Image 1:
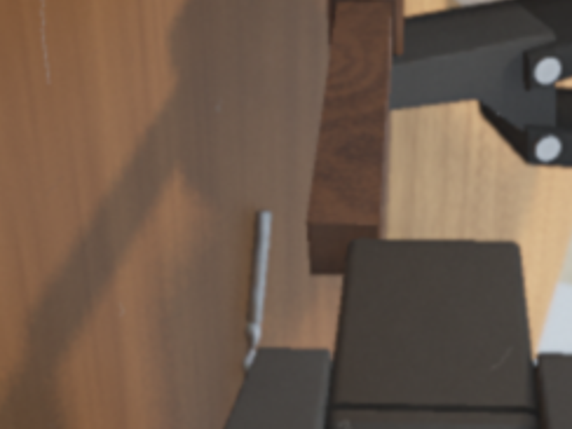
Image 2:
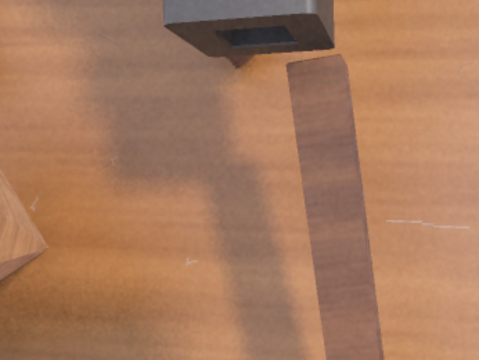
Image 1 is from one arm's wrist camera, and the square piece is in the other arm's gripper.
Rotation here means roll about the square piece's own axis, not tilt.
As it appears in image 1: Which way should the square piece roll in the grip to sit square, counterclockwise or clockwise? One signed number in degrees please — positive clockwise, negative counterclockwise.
-4
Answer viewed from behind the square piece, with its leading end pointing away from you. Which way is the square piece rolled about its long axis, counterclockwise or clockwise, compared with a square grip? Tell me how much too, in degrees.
counterclockwise, 4°
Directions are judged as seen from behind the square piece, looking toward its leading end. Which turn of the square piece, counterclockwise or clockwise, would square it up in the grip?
clockwise
